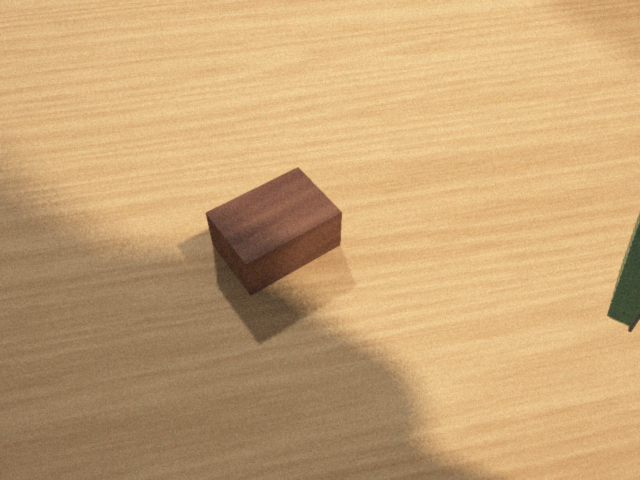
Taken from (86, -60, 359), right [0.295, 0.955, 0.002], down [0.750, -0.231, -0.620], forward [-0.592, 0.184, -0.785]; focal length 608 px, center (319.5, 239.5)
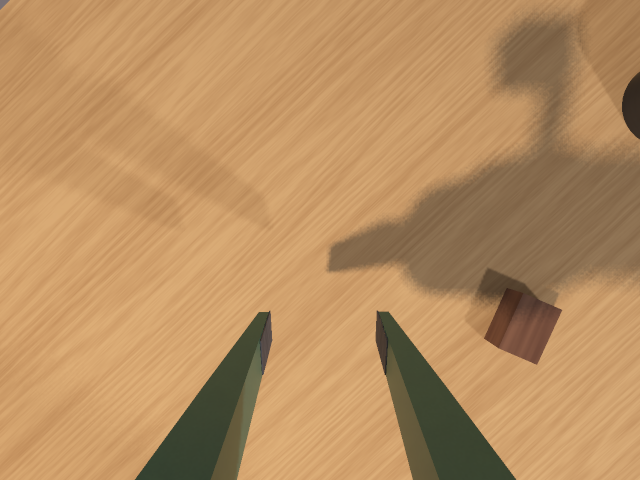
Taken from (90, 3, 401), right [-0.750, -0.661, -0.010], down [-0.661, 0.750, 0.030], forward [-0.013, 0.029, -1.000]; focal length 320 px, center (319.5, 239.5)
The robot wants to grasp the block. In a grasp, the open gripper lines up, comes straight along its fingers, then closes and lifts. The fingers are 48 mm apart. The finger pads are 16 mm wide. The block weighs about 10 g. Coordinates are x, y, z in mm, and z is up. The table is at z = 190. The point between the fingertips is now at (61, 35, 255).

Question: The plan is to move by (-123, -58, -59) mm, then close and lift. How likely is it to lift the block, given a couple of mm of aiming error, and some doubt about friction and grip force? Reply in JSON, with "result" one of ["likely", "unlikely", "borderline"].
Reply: {"result": "unlikely"}
